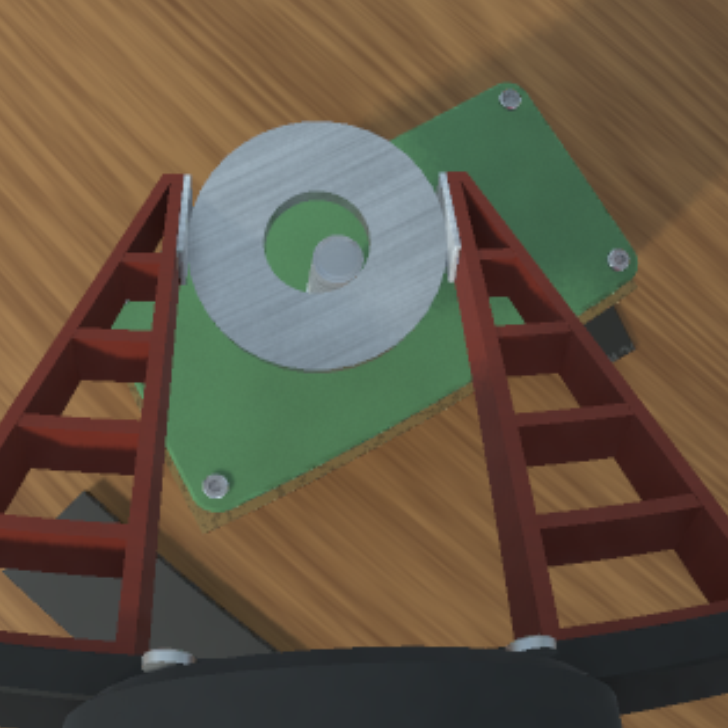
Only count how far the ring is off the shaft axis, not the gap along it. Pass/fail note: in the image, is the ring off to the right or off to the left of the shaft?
Off to the left
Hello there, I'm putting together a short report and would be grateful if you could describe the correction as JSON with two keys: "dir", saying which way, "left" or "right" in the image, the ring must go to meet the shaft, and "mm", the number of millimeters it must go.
{"dir": "right", "mm": 3.9}
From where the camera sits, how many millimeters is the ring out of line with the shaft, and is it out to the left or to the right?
3.9 mm, to the left
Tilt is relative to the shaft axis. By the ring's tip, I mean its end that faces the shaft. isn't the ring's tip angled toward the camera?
no
